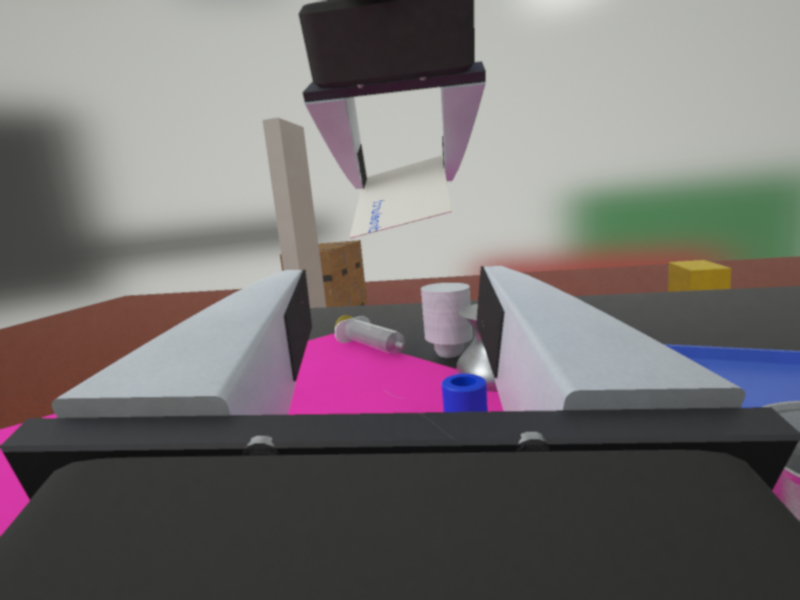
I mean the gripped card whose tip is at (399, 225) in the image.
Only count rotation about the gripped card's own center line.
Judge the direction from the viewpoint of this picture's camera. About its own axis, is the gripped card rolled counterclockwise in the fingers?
Yes
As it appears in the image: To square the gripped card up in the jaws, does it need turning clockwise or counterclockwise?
Clockwise
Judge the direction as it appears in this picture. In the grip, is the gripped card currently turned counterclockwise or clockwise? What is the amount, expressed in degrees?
Counterclockwise, 10°
